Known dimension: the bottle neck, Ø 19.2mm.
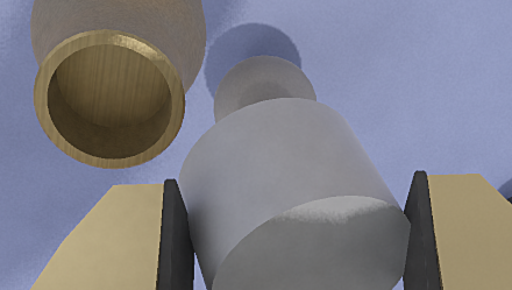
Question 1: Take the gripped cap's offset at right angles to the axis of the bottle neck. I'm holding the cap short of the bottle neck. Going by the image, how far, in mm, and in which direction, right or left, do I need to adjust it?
19.1 mm, left
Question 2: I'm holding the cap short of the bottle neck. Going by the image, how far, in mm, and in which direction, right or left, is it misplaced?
19.1 mm, right
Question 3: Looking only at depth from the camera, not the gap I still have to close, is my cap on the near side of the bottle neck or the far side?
It's on the far side.
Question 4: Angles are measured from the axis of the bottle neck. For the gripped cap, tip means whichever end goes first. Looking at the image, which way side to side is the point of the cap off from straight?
Left
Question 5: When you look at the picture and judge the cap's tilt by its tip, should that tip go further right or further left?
The tip should go further right.
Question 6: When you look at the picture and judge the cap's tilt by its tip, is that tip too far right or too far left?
The tip is too far left.
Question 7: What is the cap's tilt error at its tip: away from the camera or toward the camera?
The tip is off by 14° toward the camera.
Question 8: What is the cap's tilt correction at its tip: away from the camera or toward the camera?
The tip needs 14° away from the camera.
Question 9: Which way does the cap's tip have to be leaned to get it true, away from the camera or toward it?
Away
